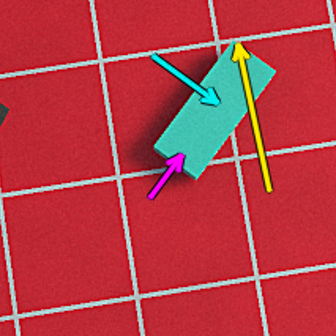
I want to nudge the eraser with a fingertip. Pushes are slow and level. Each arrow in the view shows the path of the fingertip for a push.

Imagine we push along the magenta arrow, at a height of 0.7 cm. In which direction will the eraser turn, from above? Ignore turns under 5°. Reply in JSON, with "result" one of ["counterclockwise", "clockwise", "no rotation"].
{"result": "no rotation"}
